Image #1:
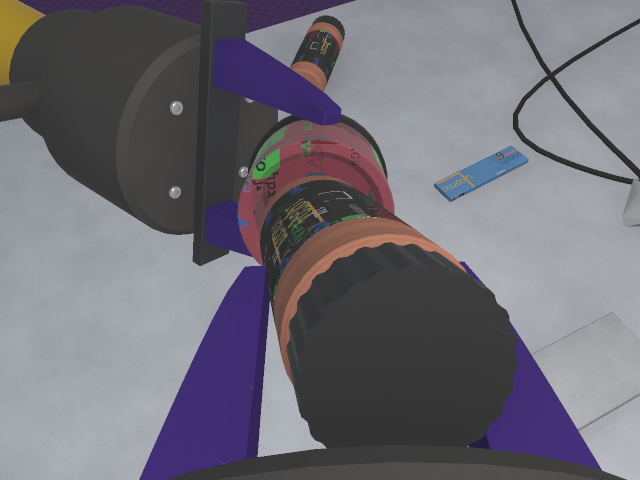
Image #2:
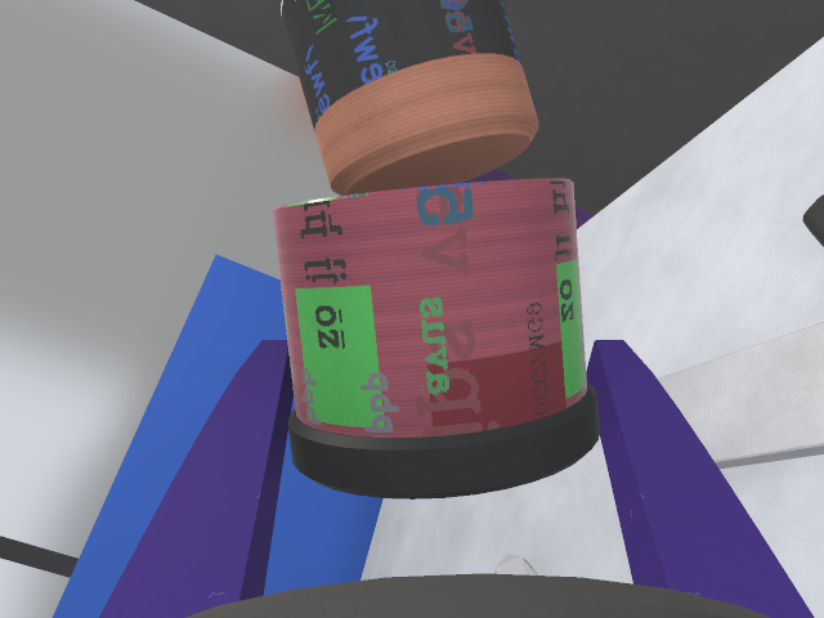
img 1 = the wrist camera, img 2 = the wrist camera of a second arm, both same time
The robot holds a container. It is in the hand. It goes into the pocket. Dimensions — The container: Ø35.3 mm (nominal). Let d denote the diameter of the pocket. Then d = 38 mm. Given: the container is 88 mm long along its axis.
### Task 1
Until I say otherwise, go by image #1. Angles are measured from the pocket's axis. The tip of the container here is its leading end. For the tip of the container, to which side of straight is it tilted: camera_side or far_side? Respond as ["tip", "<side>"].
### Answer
["tip", "far_side"]

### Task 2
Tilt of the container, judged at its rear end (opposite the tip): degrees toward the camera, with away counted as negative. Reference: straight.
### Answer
10°

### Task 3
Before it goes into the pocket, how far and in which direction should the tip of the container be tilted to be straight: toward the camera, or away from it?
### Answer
10° toward the camera

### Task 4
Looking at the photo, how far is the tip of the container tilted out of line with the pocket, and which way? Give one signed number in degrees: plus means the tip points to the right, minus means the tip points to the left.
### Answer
-9°

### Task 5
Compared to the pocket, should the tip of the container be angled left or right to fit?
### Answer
Right.

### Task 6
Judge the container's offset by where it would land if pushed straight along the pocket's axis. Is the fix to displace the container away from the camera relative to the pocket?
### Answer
No
